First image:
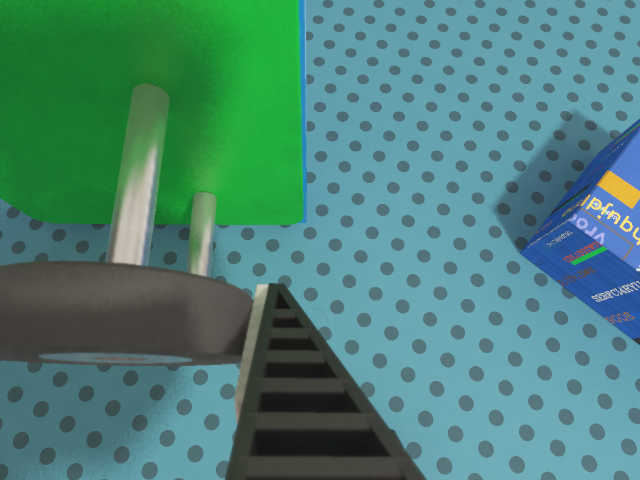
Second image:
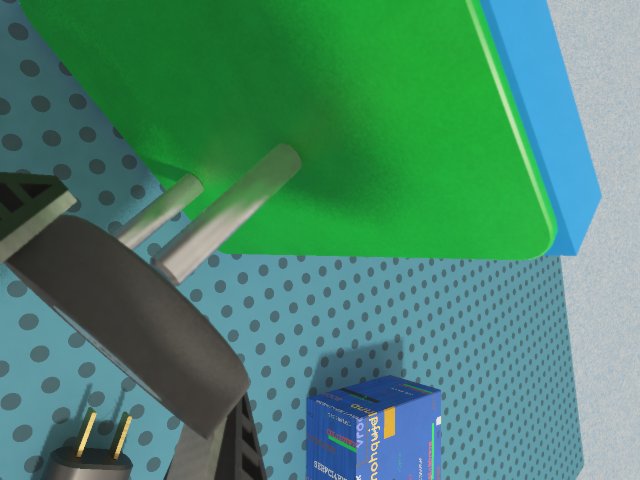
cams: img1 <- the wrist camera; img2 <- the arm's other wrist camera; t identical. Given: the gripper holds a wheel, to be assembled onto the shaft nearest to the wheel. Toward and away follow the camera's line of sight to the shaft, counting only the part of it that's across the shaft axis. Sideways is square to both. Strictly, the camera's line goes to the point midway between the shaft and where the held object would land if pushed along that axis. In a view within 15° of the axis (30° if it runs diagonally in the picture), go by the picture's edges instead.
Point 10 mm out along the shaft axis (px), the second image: [122, 311]
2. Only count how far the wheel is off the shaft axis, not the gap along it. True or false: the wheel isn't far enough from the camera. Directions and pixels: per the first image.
True
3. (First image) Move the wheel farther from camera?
Yes
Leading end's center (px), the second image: [157, 307]
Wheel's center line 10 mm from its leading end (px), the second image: [116, 347]
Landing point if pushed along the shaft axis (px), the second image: [177, 287]
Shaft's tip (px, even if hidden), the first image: [125, 272]
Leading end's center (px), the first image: [128, 295]
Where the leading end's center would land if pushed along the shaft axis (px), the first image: [132, 267]
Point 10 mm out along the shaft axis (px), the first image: [118, 322]
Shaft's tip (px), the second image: [161, 275]
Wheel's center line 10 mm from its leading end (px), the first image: [121, 348]
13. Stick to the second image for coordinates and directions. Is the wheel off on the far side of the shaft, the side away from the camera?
No
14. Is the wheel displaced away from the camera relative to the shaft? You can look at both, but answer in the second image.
No
